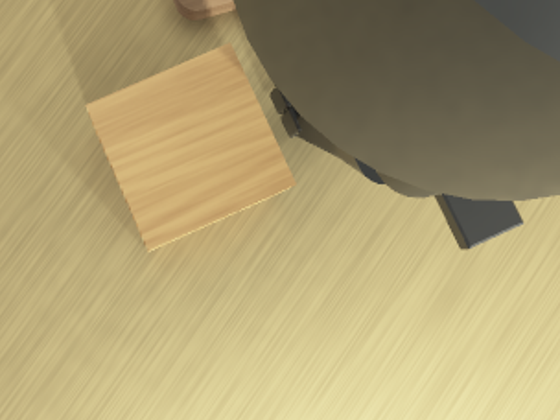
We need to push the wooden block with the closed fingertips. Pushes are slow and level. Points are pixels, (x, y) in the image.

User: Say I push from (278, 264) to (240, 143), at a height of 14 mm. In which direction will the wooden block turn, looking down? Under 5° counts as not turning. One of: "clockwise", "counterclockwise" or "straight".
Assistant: counterclockwise
